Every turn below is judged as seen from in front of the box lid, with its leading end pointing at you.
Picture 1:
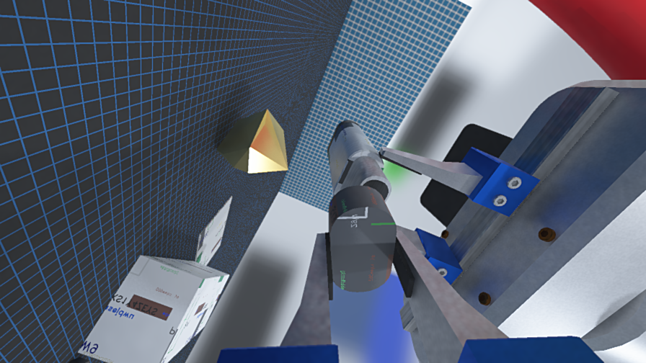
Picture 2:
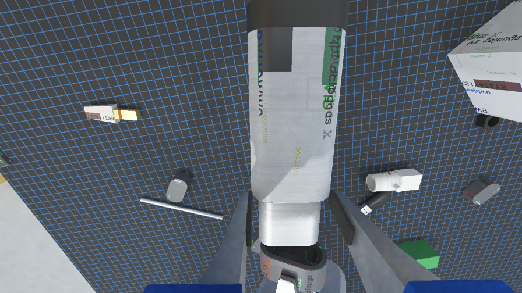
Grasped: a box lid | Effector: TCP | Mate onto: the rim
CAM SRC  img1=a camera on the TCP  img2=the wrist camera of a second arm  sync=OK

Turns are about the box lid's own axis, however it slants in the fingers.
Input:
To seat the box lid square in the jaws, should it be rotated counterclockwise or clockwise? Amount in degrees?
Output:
0.0°
